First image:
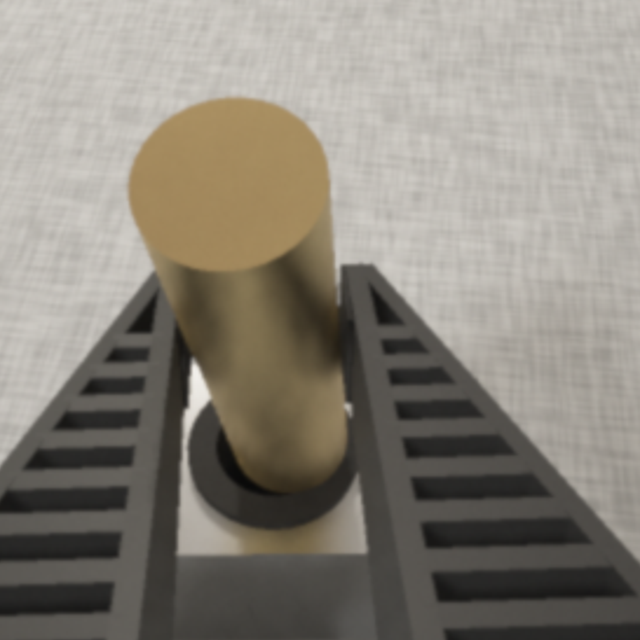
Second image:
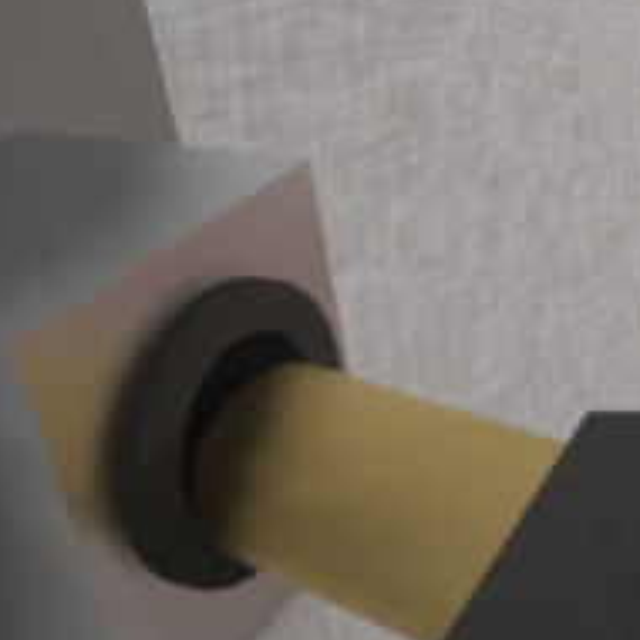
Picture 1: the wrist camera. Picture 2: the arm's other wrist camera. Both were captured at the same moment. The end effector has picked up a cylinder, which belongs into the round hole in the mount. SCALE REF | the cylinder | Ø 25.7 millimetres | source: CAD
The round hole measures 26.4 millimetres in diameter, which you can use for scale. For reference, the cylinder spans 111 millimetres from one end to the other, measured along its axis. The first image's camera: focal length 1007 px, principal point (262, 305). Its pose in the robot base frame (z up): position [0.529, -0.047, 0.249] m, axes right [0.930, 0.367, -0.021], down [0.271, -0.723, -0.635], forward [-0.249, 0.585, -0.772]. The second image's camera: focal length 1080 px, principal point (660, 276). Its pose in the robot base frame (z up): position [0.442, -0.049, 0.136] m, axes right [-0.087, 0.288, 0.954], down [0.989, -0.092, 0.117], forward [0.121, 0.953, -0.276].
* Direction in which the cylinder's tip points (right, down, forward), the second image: [-0.84, -0.16, 0.52]

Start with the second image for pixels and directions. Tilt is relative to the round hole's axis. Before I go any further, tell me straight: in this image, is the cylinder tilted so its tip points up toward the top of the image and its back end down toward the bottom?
Yes

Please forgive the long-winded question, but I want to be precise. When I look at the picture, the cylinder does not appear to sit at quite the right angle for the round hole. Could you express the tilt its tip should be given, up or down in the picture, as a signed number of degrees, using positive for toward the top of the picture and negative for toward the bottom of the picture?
-7°
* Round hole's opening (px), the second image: (253, 432)
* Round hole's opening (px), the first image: (273, 445)
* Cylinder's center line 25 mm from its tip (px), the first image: (281, 401)
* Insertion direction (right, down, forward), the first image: [0.02, 0.64, 0.77]

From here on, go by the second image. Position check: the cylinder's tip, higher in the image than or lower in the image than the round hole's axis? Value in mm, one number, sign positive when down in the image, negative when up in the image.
+3

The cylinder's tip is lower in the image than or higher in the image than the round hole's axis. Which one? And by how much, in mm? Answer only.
3 mm lower

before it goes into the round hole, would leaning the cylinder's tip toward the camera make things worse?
no

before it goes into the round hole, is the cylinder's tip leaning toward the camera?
no

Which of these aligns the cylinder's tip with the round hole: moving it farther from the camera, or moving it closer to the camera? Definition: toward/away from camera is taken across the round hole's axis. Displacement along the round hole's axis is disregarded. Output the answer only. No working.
Closer
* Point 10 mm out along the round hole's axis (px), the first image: (272, 421)
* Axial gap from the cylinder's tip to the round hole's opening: 4 mm
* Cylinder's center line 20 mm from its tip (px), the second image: (393, 504)
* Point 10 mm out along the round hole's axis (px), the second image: (321, 445)
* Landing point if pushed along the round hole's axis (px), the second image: (259, 457)
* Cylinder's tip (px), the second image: (283, 461)
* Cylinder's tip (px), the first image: (289, 437)
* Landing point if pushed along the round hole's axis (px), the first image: (289, 445)
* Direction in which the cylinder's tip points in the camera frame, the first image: [0.10, 0.41, 0.91]
